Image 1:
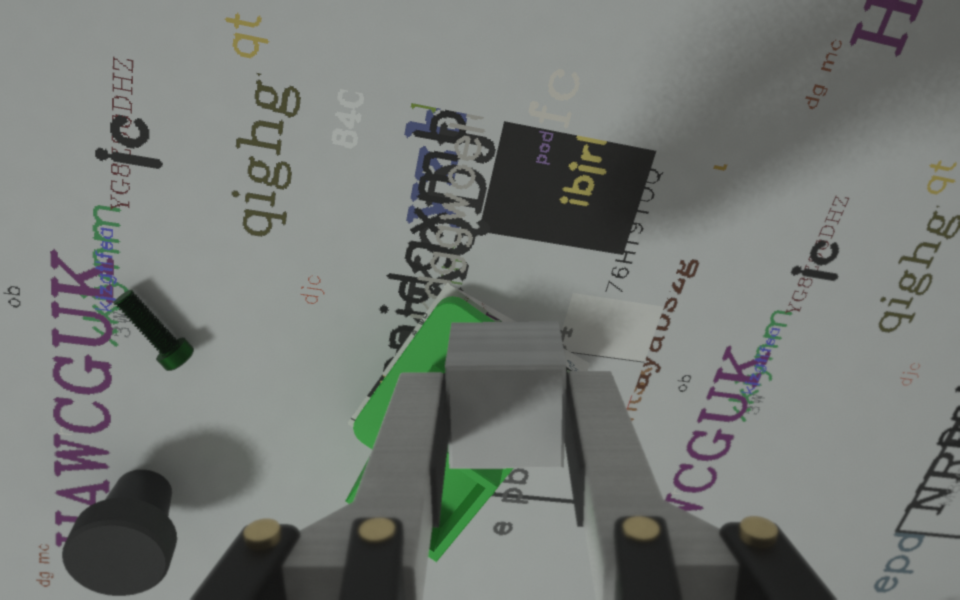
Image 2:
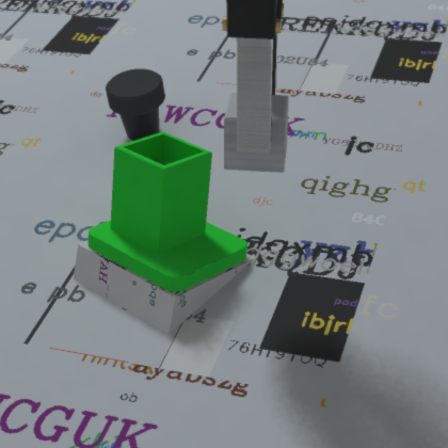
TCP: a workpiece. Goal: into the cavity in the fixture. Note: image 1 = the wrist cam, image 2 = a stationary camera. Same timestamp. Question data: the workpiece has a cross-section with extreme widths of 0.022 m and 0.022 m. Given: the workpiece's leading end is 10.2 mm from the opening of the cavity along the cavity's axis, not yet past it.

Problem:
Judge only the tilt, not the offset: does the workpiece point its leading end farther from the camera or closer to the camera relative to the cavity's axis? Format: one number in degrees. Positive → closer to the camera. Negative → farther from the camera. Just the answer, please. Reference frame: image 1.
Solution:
+2.3
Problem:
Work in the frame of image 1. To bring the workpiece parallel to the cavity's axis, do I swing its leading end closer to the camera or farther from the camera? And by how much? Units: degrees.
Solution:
Farther, 2.3°
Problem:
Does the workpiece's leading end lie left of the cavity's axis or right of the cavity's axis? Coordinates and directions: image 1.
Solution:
Right
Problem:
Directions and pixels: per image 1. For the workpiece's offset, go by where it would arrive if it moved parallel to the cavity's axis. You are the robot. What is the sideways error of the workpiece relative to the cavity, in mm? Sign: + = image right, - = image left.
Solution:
+9.2 mm
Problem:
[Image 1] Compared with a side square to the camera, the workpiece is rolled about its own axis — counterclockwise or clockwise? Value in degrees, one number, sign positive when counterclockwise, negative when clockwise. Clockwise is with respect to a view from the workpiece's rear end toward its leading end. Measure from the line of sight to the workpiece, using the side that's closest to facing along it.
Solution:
-0.4
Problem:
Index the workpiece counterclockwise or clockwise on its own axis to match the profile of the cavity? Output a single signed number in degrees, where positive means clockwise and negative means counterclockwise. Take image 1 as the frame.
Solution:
+35.5
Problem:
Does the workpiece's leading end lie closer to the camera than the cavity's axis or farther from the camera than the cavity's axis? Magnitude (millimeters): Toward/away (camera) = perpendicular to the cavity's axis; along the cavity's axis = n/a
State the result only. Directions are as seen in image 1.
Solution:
Closer, 42.5 mm
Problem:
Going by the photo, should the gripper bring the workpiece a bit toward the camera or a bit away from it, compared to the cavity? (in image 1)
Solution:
A bit away from the camera, 42.5 mm.
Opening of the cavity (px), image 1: (420, 494)
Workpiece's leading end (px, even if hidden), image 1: (505, 368)
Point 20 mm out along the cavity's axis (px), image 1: (402, 543)
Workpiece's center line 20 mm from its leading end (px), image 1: (506, 416)
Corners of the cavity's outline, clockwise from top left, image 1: (406, 434), (485, 488), (433, 552), (357, 500)
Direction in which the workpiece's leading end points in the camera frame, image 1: [0.02, -0.36, 0.93]
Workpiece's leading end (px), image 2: (256, 157)
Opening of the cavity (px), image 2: (163, 149)
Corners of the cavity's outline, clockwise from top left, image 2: (122, 147), (163, 134), (204, 151), (164, 165)
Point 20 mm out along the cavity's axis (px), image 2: (167, 102)
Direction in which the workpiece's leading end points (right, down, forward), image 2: [-0.02, 0.89, 0.45]
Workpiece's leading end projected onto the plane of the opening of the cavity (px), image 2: (253, 182)
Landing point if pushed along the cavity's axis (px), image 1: (509, 351)
